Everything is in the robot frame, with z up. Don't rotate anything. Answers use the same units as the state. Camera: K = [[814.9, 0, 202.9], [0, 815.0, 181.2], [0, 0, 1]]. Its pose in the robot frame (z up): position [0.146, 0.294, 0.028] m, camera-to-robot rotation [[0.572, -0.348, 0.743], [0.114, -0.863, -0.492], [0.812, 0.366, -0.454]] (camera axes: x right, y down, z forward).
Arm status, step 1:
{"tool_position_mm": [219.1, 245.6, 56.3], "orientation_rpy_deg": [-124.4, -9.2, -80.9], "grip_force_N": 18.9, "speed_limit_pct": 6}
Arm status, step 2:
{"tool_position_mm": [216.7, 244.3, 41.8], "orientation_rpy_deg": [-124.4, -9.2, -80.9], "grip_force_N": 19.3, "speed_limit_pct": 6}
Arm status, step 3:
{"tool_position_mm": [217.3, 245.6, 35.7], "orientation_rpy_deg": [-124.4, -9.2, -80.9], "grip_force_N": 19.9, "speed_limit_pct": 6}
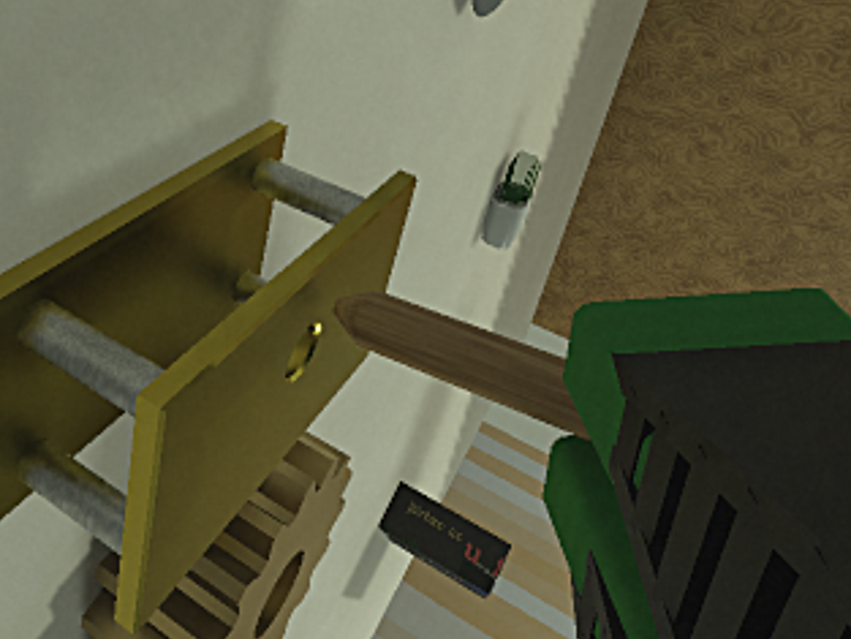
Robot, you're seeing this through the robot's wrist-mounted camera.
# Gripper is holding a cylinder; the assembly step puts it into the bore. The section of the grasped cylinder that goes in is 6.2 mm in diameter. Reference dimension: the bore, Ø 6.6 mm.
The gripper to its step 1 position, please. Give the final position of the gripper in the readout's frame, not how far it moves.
[219.1, 245.6, 56.3]
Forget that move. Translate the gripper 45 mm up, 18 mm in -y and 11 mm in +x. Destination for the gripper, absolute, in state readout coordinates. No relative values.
[228.3, 227.6, 80.7]
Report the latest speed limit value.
6%
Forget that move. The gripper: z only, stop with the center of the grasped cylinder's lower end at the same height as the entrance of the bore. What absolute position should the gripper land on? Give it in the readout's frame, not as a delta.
[217.3, 245.6, 33.9]
